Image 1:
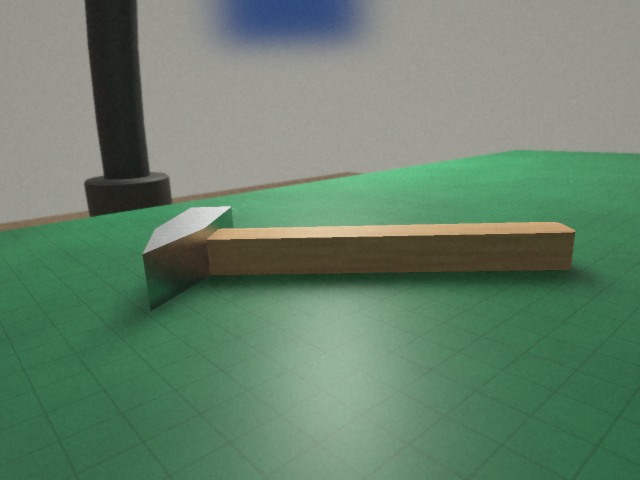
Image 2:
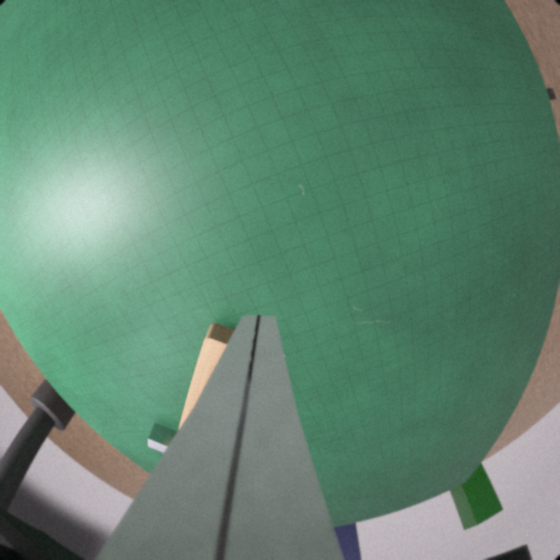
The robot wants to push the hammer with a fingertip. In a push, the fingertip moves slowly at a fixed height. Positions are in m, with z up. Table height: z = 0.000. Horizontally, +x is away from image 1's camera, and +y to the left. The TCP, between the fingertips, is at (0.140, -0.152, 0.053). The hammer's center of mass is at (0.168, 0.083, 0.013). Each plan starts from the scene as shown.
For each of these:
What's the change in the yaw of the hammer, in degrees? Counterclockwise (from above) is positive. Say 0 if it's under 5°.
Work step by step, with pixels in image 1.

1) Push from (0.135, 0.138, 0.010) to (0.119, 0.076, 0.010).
Center of mass: (213, 244)
Path: (85, 270) to (205, 278)
Looking along the push, its line passes 0.045 m right of the center of mass.
Pushing on the right turns it counterclockwise.
Answer: 24

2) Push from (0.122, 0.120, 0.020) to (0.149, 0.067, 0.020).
Center of mass: (213, 244)
Path: (105, 259) to (235, 239)
Looking along the push, its line passes 0.024 m right of the center of mass.
Pushing on the right turns it counterclockwise.
Answer: 36

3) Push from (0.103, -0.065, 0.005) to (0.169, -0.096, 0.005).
Center of mass: (213, 244)
Path: (535, 292) to (538, 245)
Looking along the push, its line passes 0.161 m right of the center of mass.
Pushing on the right turns it counterclockwise.
Answer: 11

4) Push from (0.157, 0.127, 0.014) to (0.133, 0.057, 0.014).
Center of mass: (213, 244)
Path: (125, 249) to (251, 259)
Looking along the push, its line passes 0.024 m right of the center of mass.
Pushing on the right turns it counterclockwise.
Answer: 46

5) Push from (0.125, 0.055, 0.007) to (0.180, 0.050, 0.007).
Center of mass: (213, 244)
Path: (253, 278) to (276, 245)
Looking along the push, its line passes 0.032 m right of the center of mass.
Pushing on the right turns it counterclockwise.
Answer: 37
